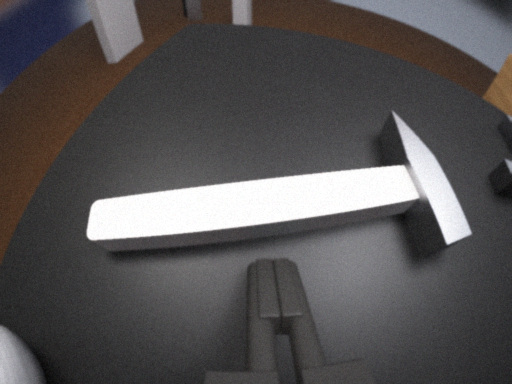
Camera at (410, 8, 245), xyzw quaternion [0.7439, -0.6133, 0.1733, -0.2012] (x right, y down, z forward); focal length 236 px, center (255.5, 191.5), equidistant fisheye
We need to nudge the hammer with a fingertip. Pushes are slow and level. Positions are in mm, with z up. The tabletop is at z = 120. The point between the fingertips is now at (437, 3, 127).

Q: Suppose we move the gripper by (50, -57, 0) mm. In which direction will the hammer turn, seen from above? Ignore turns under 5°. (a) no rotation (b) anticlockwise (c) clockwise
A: c
